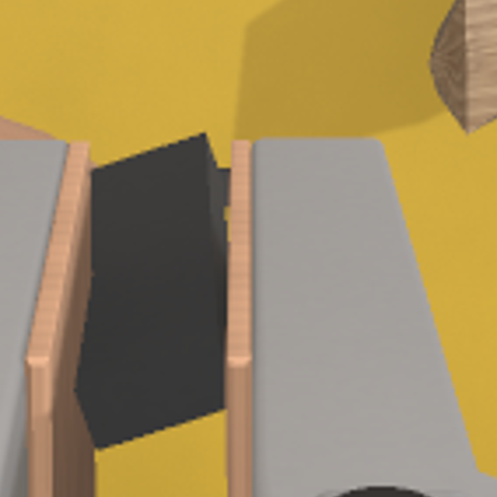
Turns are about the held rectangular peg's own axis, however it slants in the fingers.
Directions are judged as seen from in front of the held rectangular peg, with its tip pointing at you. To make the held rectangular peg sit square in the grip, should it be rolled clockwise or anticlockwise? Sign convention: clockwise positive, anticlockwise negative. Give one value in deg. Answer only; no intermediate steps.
-18.1

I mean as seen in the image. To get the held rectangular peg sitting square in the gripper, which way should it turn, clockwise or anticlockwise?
Clockwise

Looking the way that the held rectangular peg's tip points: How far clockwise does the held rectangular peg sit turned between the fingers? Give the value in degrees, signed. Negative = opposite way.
-18.1
